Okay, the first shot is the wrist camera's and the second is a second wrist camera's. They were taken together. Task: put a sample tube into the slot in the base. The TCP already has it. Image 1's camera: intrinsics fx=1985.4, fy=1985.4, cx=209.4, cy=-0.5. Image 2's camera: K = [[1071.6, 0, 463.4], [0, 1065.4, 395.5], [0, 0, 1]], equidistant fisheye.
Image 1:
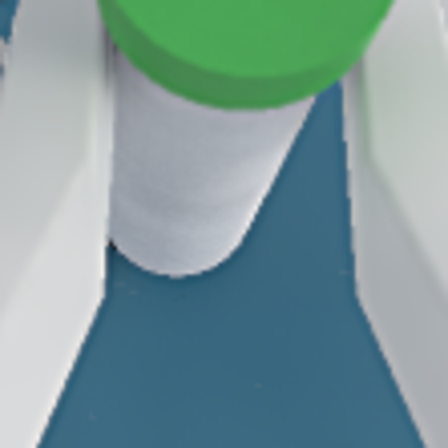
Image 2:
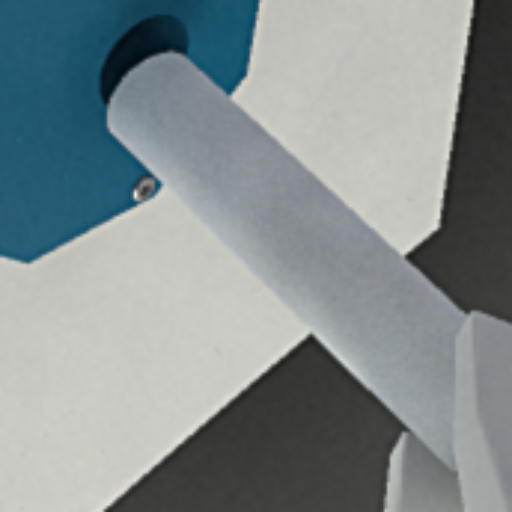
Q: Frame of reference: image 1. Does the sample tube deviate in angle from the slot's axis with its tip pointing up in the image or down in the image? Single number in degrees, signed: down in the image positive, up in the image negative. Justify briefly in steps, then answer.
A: Tip at (175, 200)
50 mm back along its center line: (197, 123)
If it were straight, that would be at (164, 122)
The difference has a component of 1.1 px down in the image
At about 8.45 px/mm, that's 1.1 / 8.45 = 0.1 mm
Its tail end leans asin(0.1 / 50) = 0° that way
=> 0

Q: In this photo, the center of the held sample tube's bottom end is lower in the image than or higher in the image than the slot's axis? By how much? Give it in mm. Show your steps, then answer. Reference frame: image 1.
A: Tip at (175, 200), slot at (160, 179)
Gap along the axis ≈ 7.2 mm
Pushed straight in, it lands at (177, 209)
Its miss has a component of 29.6 px down in the image
Scale that way ≈ 6.87 px/mm
Offset = 29.6 / 6.87 = 4.3 mm
=> 4.3 mm lower
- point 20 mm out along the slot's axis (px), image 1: (155, 151)
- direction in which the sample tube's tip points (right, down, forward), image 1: [-0.07, 0.27, 0.96]
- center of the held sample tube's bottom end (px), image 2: (147, 93)
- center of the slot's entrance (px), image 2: (144, 63)
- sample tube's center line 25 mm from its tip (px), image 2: (221, 164)
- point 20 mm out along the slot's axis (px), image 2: (204, 111)
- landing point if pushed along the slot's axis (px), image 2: (126, 76)

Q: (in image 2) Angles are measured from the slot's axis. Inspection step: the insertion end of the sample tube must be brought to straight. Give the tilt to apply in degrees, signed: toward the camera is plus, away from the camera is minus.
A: -2°

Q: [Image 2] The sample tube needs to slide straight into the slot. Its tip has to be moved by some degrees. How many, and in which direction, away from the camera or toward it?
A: 2 degrees, away from the camera.
